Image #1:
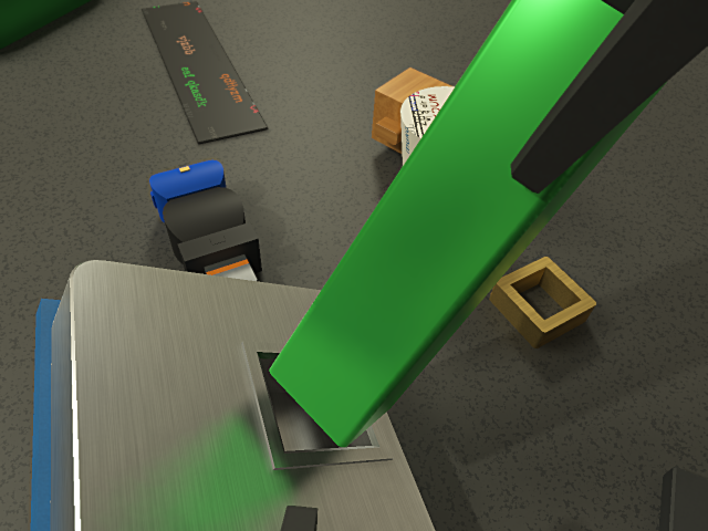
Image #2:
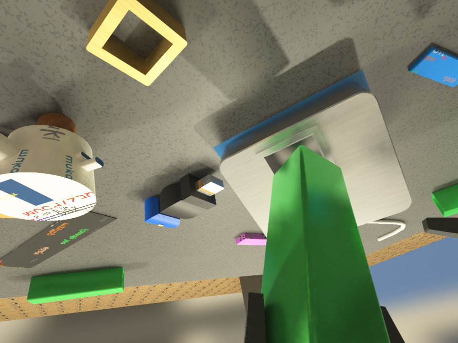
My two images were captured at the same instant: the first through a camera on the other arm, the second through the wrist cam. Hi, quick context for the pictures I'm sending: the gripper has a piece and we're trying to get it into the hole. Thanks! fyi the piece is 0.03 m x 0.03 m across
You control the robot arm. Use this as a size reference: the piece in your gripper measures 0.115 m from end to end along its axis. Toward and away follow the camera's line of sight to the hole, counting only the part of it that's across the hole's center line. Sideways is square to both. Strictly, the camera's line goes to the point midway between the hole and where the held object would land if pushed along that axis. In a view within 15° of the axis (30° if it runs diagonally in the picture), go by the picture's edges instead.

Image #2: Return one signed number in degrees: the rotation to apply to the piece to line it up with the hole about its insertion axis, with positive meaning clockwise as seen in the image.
29.1

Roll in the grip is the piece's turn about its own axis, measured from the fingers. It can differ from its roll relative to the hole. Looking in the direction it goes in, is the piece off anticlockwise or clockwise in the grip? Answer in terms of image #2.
clockwise

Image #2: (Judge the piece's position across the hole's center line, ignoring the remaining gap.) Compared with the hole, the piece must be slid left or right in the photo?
Left

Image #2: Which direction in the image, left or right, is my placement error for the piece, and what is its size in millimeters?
Right, 3 mm

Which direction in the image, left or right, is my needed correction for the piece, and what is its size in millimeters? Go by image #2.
Left, 3 mm

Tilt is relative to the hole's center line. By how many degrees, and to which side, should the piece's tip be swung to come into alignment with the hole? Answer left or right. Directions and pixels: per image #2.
5.7 degrees, left
